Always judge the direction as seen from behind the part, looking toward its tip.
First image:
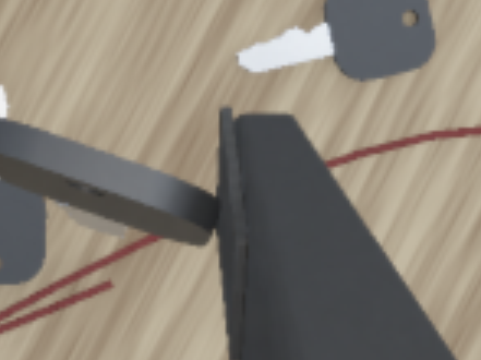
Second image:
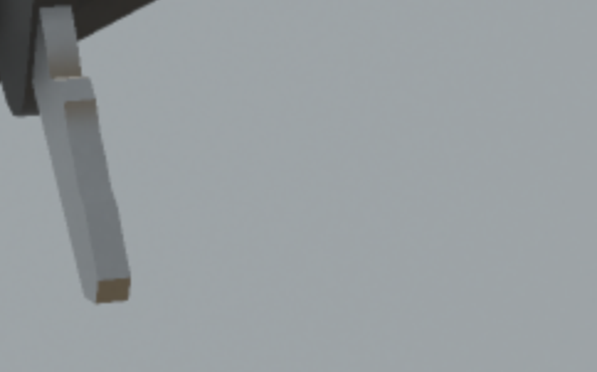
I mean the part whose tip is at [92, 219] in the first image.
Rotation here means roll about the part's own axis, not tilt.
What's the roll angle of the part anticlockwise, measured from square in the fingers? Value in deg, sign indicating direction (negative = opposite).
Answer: -20
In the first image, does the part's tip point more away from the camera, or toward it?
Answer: Away
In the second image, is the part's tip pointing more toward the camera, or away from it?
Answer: Toward
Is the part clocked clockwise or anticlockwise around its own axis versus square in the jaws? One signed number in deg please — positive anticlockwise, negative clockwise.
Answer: -20
